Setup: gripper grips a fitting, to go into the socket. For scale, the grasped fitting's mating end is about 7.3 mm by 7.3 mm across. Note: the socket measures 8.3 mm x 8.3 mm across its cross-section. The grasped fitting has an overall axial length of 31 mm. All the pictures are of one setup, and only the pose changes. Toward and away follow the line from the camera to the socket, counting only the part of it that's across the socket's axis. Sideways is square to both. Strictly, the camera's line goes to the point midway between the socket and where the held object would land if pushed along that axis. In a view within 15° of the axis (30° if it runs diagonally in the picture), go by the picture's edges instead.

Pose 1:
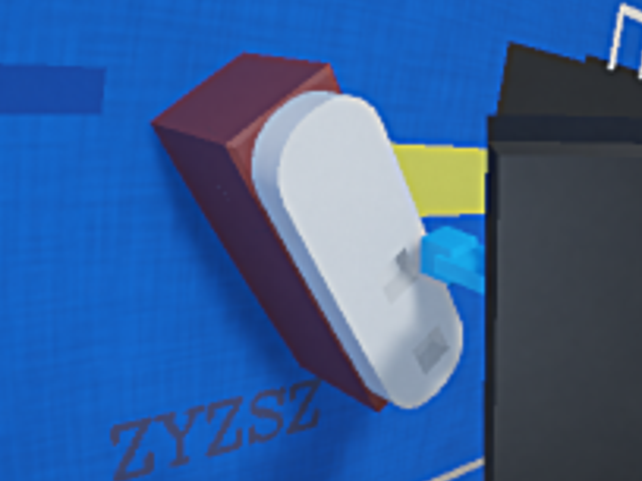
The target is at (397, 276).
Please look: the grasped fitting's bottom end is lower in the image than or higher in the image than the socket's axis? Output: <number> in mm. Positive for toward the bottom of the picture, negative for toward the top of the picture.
-7.3

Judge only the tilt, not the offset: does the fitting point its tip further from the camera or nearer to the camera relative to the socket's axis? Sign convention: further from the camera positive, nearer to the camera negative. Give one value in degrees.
-2

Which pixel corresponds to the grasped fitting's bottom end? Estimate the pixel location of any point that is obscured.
(431, 248)

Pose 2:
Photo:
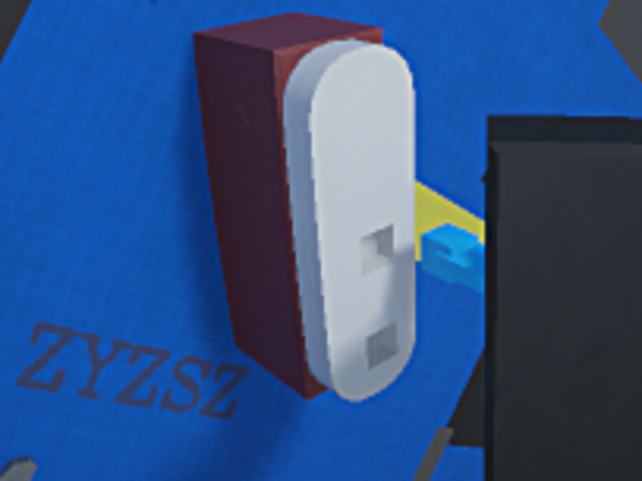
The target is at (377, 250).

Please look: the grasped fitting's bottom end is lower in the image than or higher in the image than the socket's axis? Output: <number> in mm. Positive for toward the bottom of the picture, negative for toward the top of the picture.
-5.3

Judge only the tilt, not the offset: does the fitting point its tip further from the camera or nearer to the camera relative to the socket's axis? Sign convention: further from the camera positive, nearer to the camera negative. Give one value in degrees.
0

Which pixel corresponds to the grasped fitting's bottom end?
(433, 245)

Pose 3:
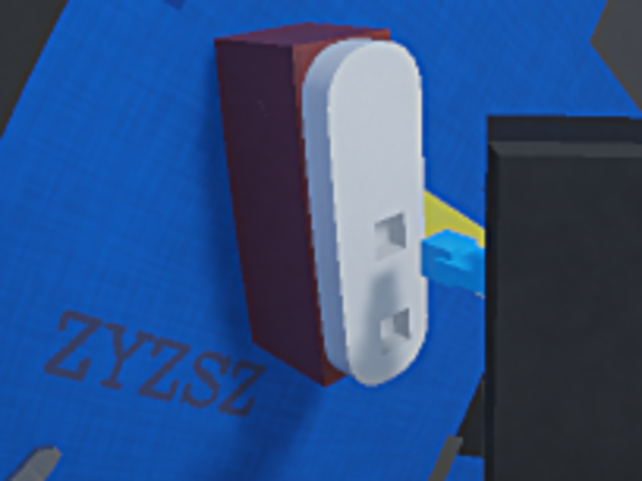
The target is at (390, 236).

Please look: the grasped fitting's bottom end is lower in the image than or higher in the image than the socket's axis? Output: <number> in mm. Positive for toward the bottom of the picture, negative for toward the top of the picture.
0.0

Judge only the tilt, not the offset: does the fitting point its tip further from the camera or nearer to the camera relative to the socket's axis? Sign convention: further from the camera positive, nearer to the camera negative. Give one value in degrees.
0

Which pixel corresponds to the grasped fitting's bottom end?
(432, 251)

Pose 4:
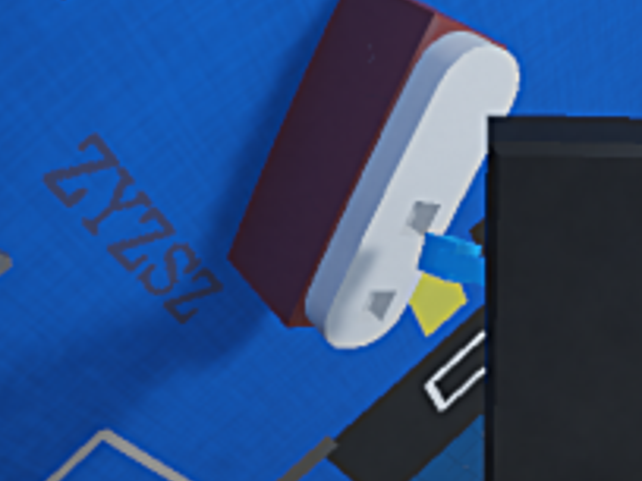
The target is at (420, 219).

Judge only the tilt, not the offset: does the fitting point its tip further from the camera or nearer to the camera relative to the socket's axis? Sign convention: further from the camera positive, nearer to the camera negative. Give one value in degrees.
+7

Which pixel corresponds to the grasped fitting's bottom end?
(432, 252)

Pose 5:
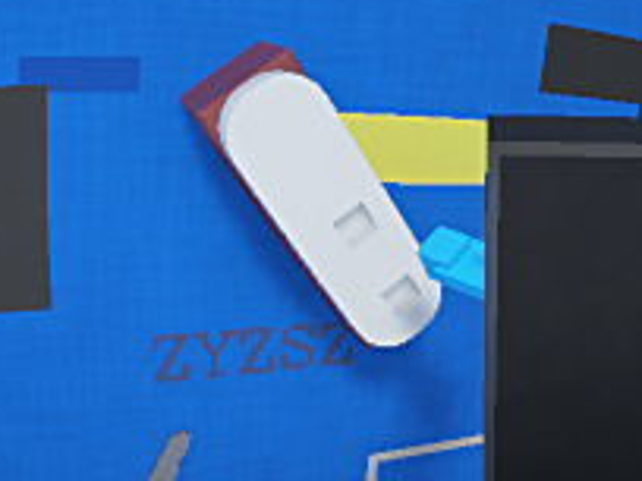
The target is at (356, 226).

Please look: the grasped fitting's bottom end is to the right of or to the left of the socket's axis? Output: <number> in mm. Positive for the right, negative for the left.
+4.7

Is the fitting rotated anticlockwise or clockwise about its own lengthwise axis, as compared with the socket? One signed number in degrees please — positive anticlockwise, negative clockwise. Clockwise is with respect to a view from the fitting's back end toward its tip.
-1

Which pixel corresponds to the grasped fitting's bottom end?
(432, 252)
